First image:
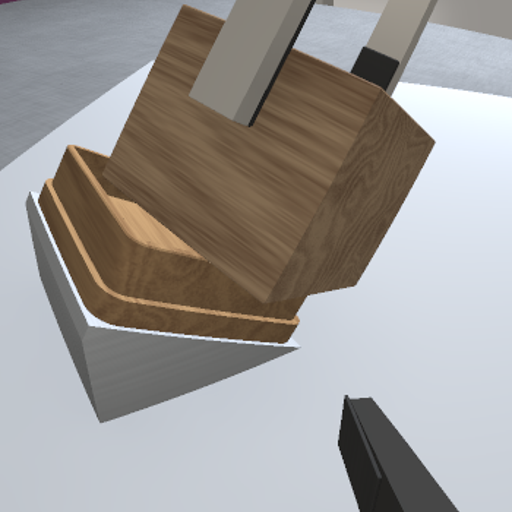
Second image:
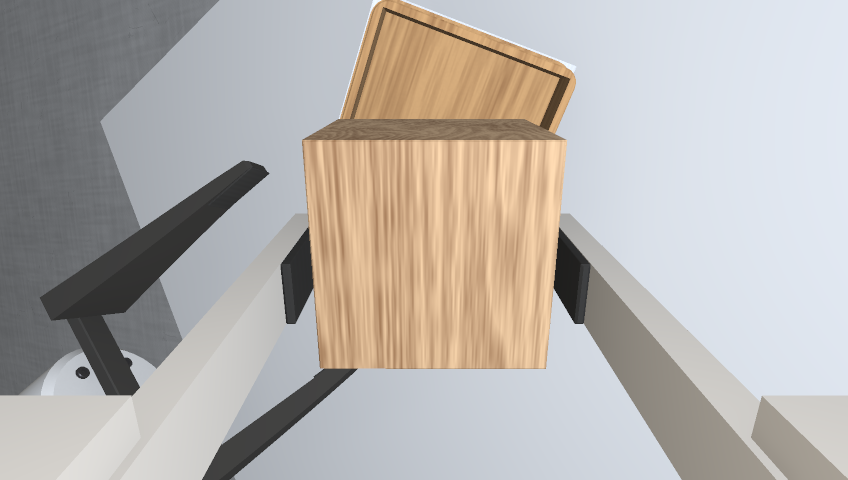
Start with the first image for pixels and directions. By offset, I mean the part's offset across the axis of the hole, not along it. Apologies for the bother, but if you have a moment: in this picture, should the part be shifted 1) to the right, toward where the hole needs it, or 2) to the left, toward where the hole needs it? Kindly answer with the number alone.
2
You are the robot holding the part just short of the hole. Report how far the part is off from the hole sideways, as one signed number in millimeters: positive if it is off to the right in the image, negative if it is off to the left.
+14.9 mm
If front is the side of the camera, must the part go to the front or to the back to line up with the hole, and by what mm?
To the back, 13.8 mm.
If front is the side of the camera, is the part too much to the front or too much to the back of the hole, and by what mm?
Too much to the front, 13.8 mm.
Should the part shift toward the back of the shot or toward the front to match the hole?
Toward the back
